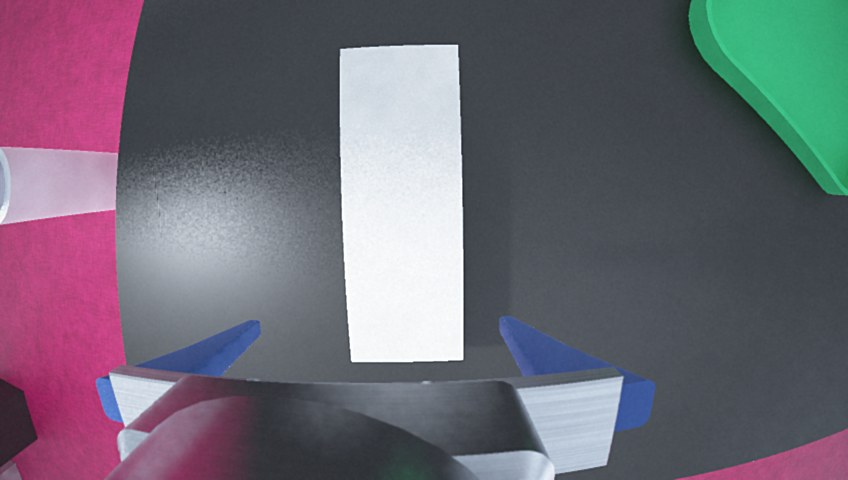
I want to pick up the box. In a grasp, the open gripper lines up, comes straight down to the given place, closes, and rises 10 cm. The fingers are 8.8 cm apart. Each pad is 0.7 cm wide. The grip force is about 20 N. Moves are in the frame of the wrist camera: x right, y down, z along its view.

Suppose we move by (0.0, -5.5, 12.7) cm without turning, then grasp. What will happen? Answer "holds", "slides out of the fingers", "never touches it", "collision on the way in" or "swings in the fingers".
holds
